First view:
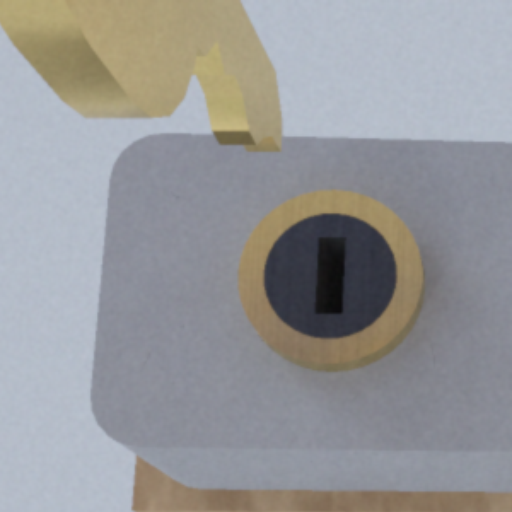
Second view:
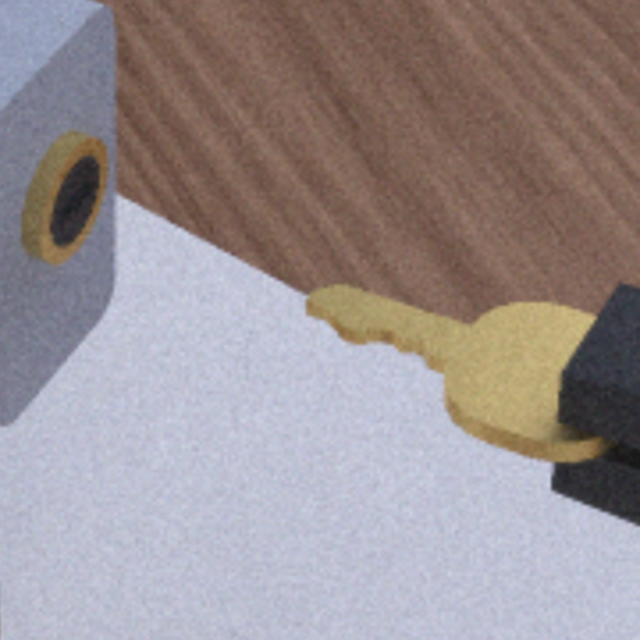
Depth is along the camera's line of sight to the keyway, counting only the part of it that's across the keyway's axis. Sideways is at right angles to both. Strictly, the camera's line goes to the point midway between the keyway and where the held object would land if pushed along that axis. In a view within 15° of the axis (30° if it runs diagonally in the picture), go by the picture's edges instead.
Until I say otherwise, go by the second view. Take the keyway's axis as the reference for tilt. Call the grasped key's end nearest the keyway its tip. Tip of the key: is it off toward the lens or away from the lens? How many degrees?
Away from the lens, 2°

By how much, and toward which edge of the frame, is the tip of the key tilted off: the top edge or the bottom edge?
2° toward the bottom edge

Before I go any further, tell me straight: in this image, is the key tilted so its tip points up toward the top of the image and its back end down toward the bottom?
No

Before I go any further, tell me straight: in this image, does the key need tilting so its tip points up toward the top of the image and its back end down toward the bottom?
Yes

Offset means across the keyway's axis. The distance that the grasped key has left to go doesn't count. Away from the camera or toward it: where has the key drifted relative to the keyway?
Toward it

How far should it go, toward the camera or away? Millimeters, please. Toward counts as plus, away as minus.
-0.8 mm

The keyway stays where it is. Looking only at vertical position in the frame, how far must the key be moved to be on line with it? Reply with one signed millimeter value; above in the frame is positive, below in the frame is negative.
+1.7 mm

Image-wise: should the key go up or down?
Up

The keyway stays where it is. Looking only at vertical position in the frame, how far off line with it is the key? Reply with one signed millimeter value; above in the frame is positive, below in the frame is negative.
-1.7 mm
